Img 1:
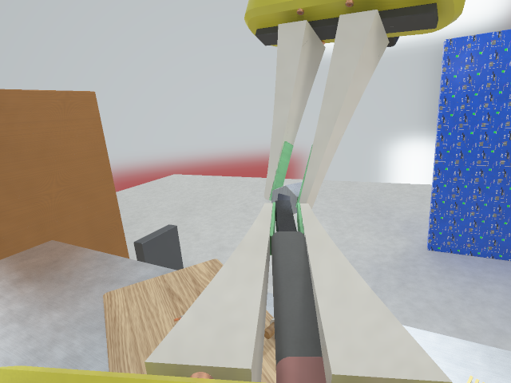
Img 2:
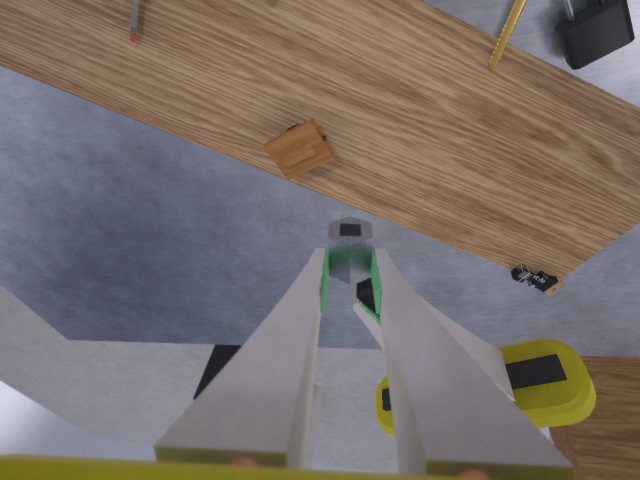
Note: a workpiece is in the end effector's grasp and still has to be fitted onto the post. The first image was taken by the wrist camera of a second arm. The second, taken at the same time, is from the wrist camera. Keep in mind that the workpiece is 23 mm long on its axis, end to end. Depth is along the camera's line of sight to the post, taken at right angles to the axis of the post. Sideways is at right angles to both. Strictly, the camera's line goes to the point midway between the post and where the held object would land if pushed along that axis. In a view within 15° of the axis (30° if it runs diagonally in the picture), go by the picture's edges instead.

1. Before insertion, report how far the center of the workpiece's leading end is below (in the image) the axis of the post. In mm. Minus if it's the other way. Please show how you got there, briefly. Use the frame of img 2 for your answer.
Leading end at (349, 268), post at (362, 285)
Gap along the axis ≈ 12.7 mm
Pushed straight on, it lands at (364, 281)
Its miss has a component of 4.4 px toward the top of the picture
Scale that way ≈ 1.97 px/mm
Offset = 4.4 / 1.97 = 2.2 mm
Final answer: -2.2

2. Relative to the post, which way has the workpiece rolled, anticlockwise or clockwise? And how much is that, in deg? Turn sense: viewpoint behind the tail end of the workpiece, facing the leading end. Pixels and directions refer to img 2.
anticlockwise, 4 degrees

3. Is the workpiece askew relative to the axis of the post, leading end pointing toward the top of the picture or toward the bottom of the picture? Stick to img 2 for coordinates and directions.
down

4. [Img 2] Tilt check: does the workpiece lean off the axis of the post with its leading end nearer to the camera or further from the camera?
further
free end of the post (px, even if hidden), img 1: (282, 206)
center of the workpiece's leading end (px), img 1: (283, 201)
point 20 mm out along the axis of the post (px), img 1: (280, 195)
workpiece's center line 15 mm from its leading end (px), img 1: (294, 198)
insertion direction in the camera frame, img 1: [-0.03, 0.33, -0.94]
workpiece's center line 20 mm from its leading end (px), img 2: (350, 235)
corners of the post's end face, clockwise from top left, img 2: (355, 282), (368, 277), (368, 289), (355, 294)
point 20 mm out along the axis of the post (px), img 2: (338, 264)
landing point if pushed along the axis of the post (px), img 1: (284, 209)

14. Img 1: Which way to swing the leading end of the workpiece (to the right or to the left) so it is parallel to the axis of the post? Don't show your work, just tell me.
right

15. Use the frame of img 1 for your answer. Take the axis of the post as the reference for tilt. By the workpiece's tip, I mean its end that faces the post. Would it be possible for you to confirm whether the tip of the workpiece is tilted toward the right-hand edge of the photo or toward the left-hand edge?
It is tilted toward the left-hand edge.
